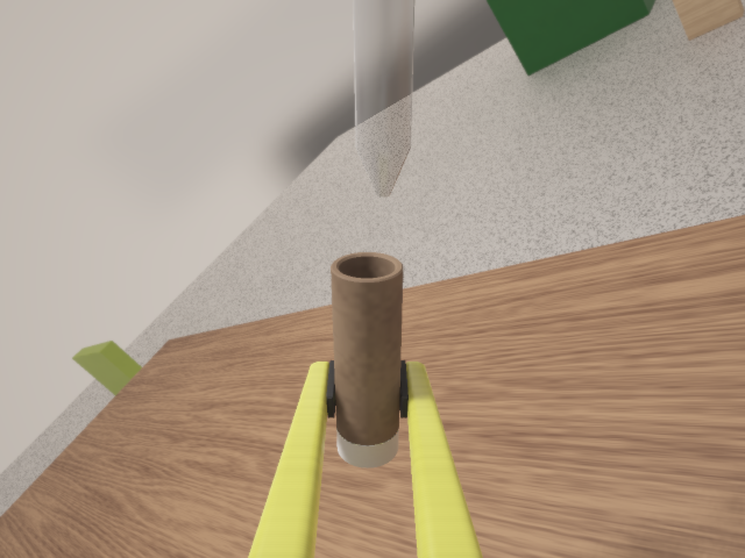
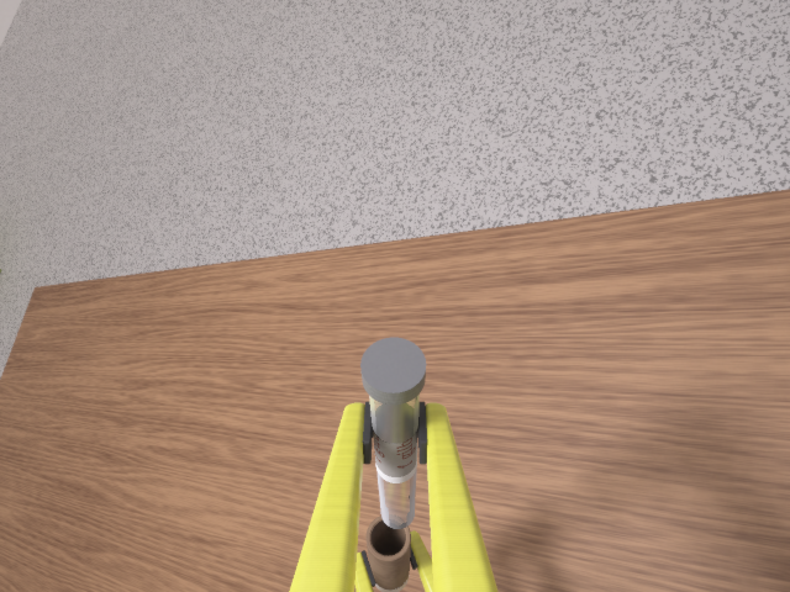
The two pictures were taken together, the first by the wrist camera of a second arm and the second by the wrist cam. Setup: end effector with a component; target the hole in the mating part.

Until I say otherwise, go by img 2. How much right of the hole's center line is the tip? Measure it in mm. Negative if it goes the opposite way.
4
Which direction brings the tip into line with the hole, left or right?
left
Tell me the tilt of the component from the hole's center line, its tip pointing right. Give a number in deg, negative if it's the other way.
0
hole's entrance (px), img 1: [367, 265]
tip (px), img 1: [383, 195]
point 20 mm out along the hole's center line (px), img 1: [366, 185]
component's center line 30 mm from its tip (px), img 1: [383, 53]
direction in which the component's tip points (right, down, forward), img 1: [0.01, 0.91, 0.42]
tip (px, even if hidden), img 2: [398, 521]
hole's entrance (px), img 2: [388, 536]
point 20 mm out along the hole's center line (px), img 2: [387, 520]
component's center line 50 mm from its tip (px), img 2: [396, 468]
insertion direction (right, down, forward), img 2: [0.01, 0.63, 0.78]
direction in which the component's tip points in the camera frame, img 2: [0.01, 0.63, 0.77]
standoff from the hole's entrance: 18 mm
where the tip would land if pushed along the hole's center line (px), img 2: [398, 536]
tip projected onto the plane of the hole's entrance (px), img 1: [382, 267]
